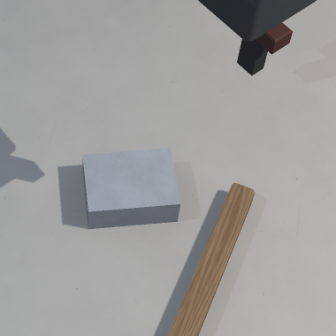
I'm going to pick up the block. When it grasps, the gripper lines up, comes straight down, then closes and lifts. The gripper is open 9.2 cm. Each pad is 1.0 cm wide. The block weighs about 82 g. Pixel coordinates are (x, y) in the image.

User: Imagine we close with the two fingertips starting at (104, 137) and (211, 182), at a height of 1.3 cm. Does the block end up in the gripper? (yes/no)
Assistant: no
